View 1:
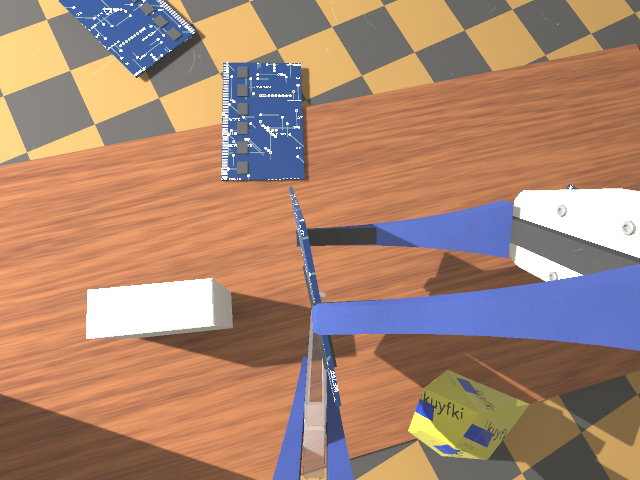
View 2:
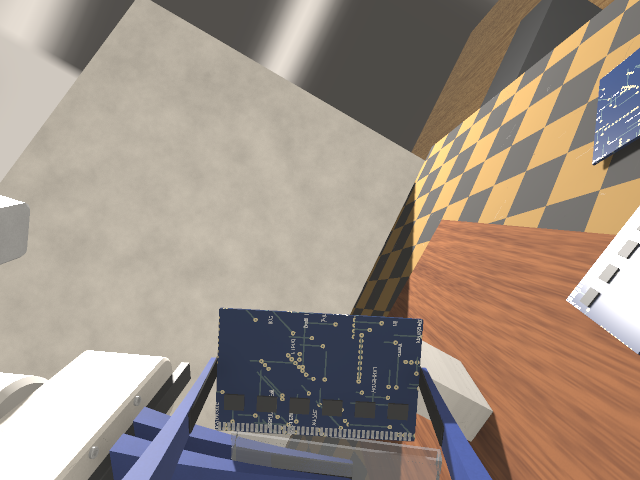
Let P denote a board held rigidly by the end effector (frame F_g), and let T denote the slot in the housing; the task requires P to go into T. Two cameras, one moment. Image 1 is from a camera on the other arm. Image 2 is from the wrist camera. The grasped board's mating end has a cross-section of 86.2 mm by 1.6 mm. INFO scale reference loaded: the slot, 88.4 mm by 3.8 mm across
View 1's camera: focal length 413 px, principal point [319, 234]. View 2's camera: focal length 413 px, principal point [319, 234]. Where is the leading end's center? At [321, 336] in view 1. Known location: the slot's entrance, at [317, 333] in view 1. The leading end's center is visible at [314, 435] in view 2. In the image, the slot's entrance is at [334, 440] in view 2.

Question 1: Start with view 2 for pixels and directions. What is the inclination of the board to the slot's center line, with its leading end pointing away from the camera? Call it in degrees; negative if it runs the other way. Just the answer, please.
-12.0
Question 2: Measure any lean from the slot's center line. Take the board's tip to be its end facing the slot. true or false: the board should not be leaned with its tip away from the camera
false
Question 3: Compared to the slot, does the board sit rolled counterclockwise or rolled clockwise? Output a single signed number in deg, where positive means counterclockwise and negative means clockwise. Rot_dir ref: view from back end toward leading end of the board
6.5
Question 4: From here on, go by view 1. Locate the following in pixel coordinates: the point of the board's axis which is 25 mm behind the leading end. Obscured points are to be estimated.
[309, 275]
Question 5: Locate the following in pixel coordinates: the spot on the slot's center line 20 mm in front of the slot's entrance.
[319, 286]
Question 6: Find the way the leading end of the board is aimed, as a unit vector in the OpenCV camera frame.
[0.18, 0.96, 0.23]
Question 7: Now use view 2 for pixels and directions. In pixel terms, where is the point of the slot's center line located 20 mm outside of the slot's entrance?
[336, 402]
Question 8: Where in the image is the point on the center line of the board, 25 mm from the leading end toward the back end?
[317, 379]
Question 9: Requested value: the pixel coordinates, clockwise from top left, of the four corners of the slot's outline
[237, 424], [437, 451], [438, 458], [234, 430]
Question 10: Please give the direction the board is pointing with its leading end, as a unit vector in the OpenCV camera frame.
[-0.05, 1.00, 0.07]
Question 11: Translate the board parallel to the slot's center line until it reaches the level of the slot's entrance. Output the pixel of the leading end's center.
[314, 441]
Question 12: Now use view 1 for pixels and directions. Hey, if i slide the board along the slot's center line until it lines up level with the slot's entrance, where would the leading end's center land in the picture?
[321, 343]
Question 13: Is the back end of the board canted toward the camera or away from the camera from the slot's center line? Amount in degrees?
0.7 degrees toward
